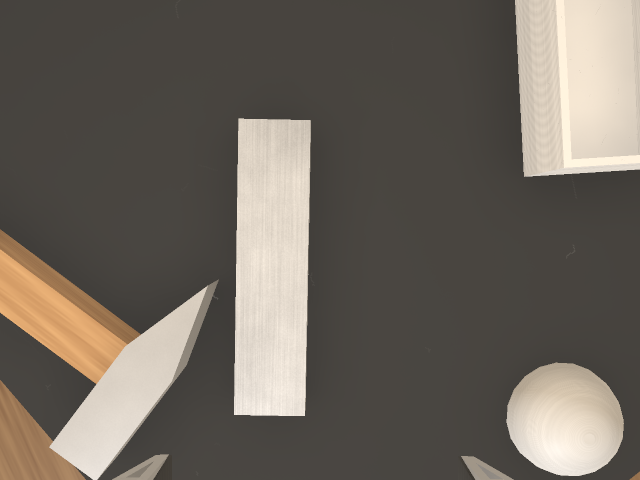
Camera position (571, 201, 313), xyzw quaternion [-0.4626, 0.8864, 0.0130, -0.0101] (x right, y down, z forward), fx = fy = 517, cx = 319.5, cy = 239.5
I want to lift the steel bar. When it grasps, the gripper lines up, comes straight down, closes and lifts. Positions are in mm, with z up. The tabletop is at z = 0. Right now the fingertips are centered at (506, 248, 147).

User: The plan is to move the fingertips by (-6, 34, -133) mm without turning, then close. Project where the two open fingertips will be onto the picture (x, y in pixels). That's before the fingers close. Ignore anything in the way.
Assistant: (194, 401) and (353, 402)

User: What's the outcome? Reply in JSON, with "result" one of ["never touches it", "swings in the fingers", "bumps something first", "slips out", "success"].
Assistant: {"result": "swings in the fingers"}

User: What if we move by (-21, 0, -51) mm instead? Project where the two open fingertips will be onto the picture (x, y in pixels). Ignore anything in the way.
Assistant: (234, 451) and (453, 452)

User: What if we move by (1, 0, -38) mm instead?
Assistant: (197, 421) and (431, 423)

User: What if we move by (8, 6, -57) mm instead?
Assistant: (187, 398) and (401, 399)

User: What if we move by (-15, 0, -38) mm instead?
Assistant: (221, 453) and (453, 454)

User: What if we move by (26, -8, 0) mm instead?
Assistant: (145, 388) and (433, 389)

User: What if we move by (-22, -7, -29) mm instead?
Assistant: (241, 469) and (485, 470)
